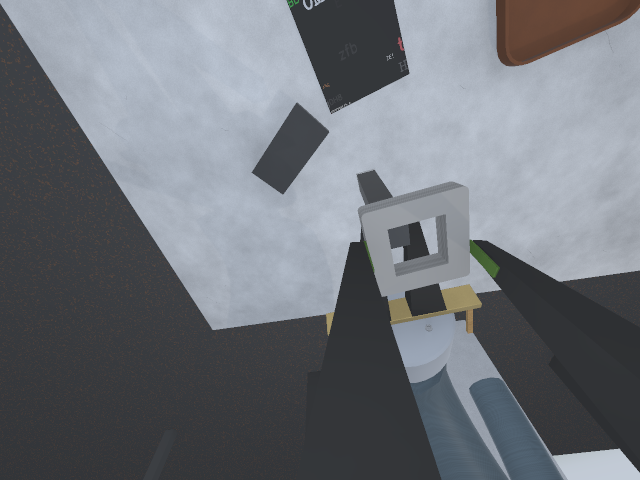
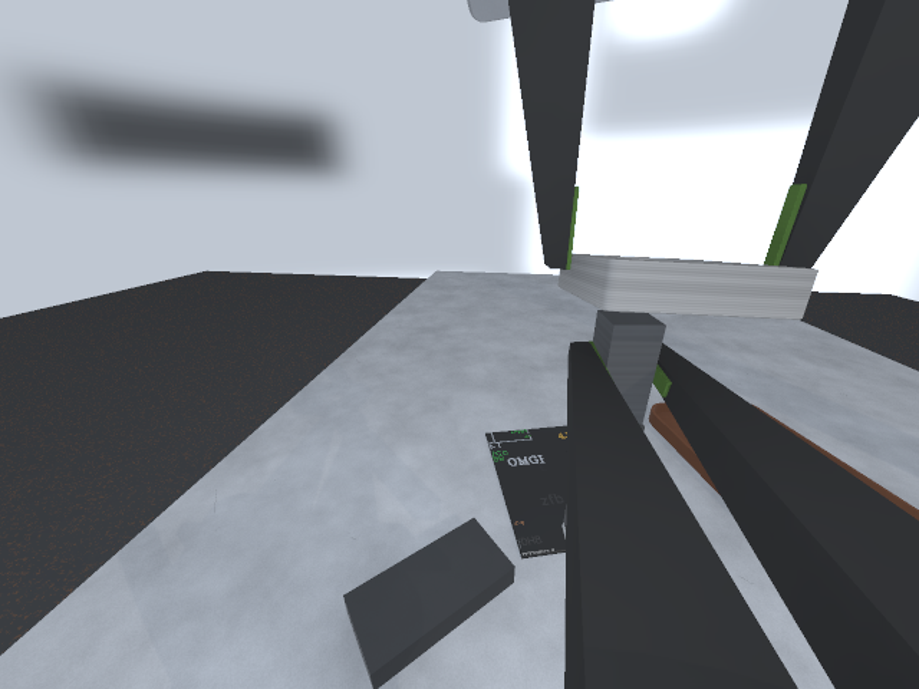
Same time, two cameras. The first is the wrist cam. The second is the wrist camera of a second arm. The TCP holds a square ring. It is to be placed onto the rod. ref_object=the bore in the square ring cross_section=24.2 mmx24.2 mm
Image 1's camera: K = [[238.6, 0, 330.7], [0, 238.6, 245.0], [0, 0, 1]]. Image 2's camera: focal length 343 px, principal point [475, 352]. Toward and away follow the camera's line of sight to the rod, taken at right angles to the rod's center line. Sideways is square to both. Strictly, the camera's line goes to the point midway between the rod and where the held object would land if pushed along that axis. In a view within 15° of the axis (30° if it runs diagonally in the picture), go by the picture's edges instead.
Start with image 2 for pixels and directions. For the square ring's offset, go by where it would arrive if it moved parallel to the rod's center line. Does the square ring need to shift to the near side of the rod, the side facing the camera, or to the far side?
near

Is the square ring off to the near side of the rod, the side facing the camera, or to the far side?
far

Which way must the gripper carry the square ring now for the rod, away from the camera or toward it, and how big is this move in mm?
Toward the camera, 3.4 mm.

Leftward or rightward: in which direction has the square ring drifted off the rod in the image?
Rightward

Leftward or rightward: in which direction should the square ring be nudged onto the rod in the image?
Leftward

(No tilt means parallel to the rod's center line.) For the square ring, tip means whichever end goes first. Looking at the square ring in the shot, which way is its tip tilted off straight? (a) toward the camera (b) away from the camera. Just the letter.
a

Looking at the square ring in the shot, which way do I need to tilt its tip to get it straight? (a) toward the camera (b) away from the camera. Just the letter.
b

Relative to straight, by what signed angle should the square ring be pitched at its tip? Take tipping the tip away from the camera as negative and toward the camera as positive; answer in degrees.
-7.0°
